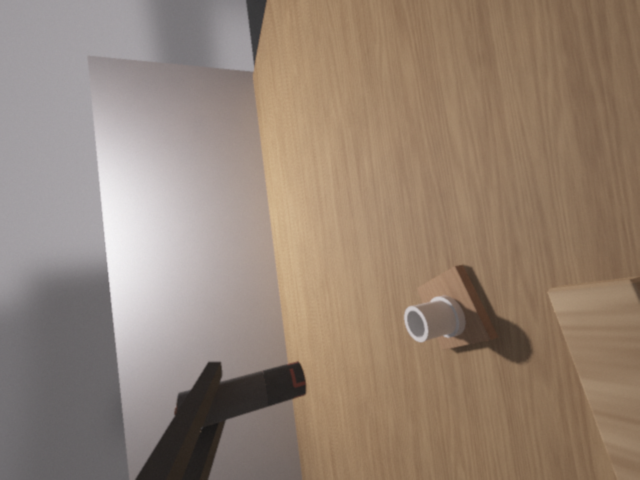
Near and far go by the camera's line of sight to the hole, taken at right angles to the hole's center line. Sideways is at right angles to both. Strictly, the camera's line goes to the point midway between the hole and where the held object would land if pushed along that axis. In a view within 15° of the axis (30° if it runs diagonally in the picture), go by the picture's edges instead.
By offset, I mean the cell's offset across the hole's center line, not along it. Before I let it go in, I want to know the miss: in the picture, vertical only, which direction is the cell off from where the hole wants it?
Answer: Down
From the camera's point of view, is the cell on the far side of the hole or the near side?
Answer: The near side
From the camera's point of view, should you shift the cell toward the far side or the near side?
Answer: The far side
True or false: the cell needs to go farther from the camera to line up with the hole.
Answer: True
